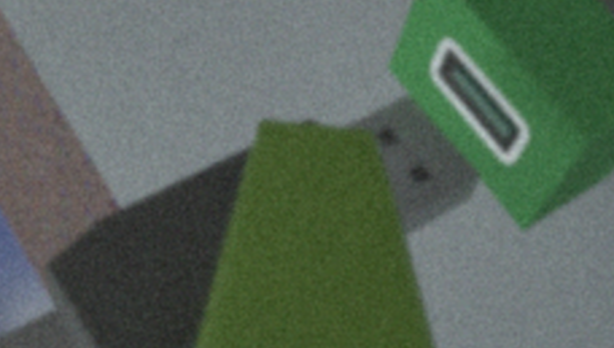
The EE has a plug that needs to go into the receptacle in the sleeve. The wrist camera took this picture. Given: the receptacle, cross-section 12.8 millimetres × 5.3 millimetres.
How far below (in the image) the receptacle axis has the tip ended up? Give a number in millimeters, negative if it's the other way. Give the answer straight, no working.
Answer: +2.4

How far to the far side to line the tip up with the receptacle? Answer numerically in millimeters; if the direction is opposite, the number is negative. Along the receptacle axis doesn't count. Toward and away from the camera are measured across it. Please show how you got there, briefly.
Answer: Tip at (440, 146), receptacle at (478, 100)
Gap along the axis ≈ 7.8 mm
Pushed straight in, it lands at (493, 117)
Its miss has a component of 6.1 px to the near side
Scale that way ≈ 5.41 px/mm
Offset = 6.1 / 5.41 = 1.1 mm
Answer: +1.1

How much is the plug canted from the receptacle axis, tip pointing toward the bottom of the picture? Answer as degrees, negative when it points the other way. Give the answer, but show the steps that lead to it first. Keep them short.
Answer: Tip at (440, 146)
30 mm back along its center line: (193, 278)
If it were straight, that would be at (193, 278)
The difference has a component of 0.0 px toward the bottom of the picture
At about 11.0 px/mm, that's 0.0 / 11.0 = 0.0 mm
Its tail end leans asin(0.0 / 30) = 0° that way
Answer: 0

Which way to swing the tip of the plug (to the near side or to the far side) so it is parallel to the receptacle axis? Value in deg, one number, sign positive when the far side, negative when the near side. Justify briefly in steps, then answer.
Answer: Tip at (440, 146)
30 mm back along its center line: (193, 278)
If it were straight, that would be at (193, 278)
The difference has a component of 0.0 px to the near side
At about 3.1 px/mm, that's 0.0 / 3.1 = 0.0 mm
Its tail end leans asin(0.0 / 30) = 0° that way
Answer: 0

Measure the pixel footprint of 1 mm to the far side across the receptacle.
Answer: 5.4
